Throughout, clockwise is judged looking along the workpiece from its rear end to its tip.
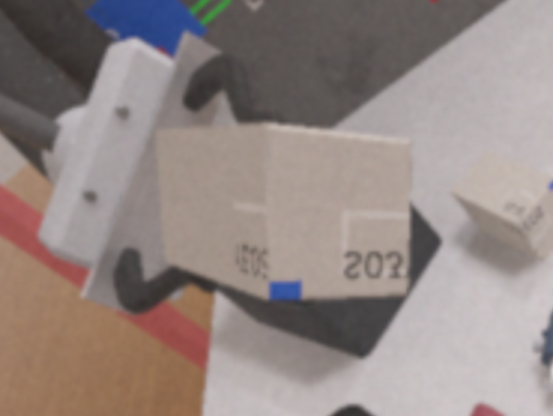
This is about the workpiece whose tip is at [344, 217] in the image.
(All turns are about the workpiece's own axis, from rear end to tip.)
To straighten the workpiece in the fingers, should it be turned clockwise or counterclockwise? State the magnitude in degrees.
24° counterclockwise
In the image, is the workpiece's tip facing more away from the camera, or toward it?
Toward
